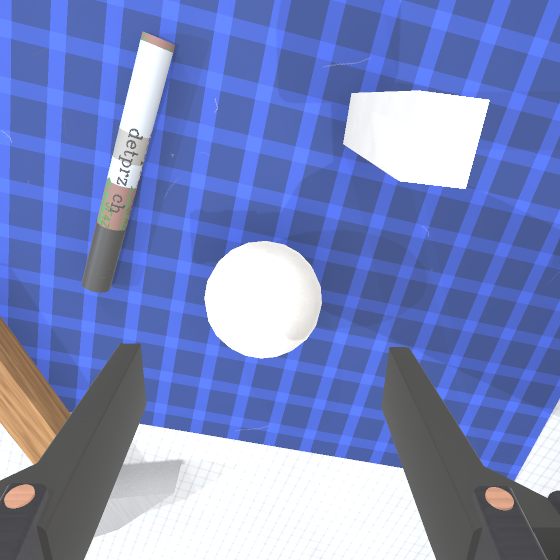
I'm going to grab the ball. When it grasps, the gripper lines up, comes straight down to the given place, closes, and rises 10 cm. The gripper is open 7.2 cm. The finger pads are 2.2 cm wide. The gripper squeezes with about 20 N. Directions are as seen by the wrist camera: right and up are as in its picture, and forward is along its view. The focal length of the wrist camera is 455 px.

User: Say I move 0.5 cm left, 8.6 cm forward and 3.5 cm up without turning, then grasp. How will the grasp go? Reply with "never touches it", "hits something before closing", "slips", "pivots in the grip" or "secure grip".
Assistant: slips
